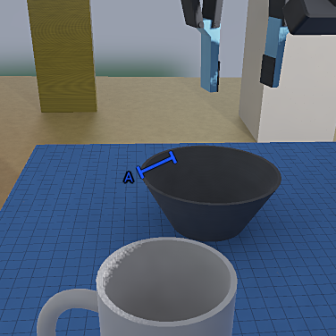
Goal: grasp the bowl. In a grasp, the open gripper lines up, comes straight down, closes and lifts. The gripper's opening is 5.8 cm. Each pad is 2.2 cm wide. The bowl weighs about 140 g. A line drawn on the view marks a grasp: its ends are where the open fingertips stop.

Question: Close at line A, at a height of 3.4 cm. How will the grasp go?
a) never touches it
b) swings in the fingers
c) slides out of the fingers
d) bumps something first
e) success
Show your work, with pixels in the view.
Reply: Open fingertips: [140, 172] and [172, 157]
Way in: clear.
Between the pads: nothing. They close 0.7 cm to the side of it.
Answer: a
